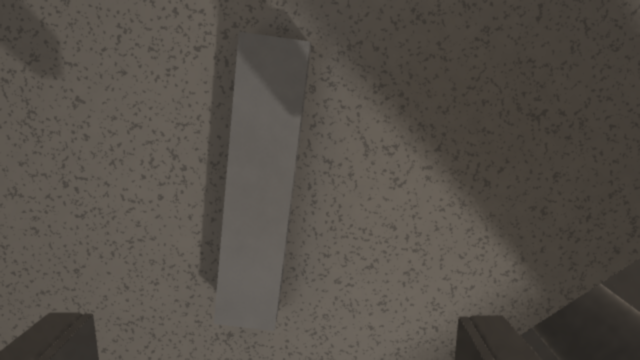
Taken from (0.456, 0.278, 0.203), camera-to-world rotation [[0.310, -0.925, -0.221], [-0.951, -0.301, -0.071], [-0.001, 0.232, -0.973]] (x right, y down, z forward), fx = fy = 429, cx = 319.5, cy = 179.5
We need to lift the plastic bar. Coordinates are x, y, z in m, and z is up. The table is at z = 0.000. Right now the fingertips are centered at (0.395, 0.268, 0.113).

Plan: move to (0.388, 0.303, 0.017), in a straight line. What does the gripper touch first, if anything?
Nothing

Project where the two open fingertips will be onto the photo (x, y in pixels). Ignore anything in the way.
(126, 206) and (313, 207)

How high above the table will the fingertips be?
0.017 m
